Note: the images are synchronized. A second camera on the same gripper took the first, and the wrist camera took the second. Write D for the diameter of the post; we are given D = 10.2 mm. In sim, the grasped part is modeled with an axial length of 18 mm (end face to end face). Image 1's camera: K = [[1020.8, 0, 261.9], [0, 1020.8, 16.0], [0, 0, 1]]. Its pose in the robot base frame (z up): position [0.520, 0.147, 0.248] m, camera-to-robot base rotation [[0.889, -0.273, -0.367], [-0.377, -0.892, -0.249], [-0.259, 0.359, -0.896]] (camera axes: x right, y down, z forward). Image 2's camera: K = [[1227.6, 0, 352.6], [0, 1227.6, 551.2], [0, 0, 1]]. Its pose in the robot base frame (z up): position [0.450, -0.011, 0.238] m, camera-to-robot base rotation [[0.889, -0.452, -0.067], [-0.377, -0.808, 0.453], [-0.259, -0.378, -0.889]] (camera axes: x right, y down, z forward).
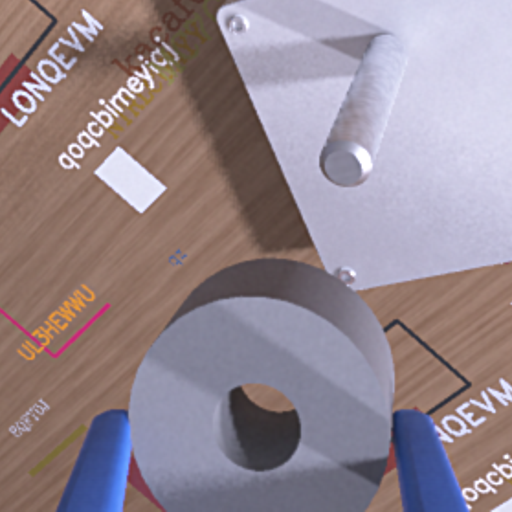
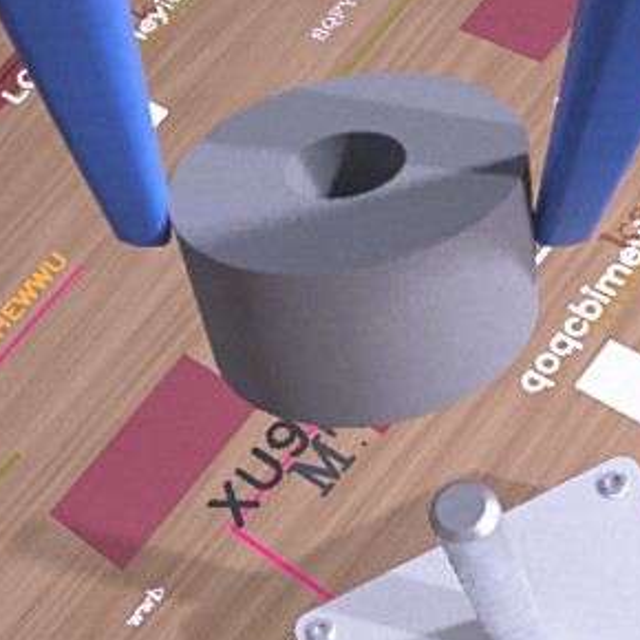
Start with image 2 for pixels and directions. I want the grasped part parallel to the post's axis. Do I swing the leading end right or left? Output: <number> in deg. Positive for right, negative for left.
11

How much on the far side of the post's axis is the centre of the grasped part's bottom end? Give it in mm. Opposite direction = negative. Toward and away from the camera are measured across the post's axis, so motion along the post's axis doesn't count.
-3

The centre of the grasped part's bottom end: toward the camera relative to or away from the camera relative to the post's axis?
toward

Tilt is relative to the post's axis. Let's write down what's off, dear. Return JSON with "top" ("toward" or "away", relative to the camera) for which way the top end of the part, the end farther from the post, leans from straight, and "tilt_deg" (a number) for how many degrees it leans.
{"top": "away", "tilt_deg": 16}

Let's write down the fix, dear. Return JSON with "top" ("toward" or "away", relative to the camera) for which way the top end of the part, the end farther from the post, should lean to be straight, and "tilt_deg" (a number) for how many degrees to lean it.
{"top": "toward", "tilt_deg": 16}
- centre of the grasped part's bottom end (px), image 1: (276, 372)
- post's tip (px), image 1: (343, 167)
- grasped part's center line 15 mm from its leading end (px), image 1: (259, 418)
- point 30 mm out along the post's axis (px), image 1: (309, 258)
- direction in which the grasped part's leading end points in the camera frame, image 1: [0.16, -0.05, 0.99]
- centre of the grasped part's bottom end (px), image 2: (373, 318)
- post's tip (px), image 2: (461, 507)
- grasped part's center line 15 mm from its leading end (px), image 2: (349, 189)
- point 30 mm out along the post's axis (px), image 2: (416, 405)
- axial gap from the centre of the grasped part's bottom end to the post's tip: 54 mm
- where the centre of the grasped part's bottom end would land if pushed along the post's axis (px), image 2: (466, 526)
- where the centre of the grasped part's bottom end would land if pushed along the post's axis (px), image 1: (346, 182)
